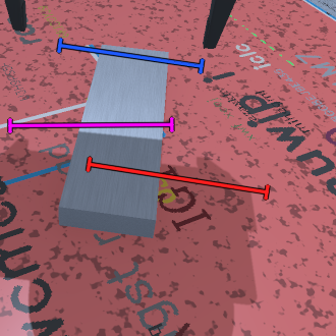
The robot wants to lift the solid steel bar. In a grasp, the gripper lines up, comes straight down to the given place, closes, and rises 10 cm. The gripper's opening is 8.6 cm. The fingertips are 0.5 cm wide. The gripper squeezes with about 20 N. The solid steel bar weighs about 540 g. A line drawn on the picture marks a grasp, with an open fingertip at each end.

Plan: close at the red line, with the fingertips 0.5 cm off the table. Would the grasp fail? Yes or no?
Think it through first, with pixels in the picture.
Open fingertips: [89, 164] and [266, 192]
Way in: a finger hits the solid steel bar at [89, 150].
Answer: Yes
